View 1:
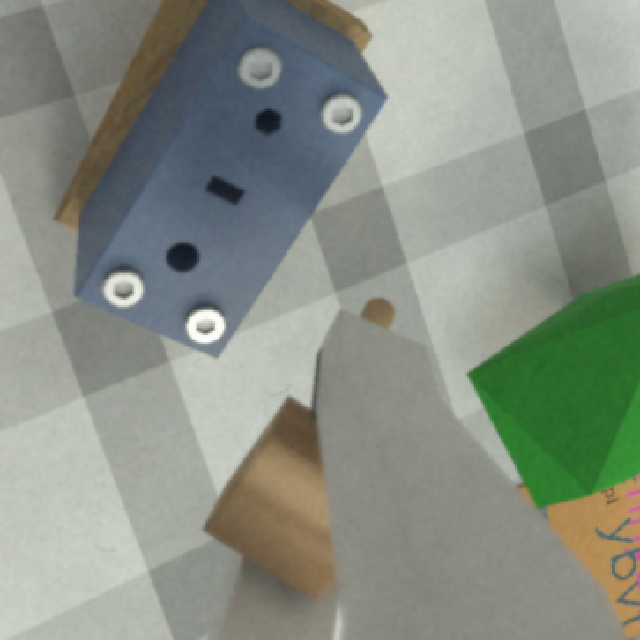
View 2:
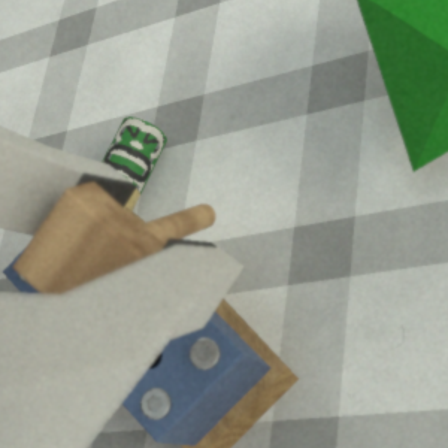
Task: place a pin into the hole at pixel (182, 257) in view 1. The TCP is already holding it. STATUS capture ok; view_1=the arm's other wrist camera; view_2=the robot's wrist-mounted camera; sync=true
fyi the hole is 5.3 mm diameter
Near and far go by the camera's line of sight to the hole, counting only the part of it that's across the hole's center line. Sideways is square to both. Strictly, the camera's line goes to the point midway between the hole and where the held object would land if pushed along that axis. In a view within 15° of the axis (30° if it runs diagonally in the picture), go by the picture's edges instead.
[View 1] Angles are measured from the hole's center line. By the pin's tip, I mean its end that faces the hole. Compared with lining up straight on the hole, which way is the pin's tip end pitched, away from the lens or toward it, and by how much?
Away from the lens, 7°
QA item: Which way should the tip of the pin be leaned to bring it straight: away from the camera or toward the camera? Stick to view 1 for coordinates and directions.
The tip should be leaned 7° toward the camera.
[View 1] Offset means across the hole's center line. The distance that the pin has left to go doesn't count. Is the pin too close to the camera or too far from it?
Too far
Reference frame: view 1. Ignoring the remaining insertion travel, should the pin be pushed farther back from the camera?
No.
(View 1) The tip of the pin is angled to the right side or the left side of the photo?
It is angled to the right side.
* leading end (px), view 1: [379, 311]
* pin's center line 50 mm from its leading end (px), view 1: [303, 495]
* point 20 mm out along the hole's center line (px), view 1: [190, 319]
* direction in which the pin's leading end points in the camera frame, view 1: [0.13, -0.36, 0.92]
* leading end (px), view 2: [204, 215]
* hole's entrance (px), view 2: [150, 356]
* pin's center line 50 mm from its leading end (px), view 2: [91, 257]
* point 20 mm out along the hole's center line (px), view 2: [118, 345]
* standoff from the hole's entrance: 9.4 mm
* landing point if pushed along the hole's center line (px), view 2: [215, 226]
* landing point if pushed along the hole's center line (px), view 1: [368, 283]
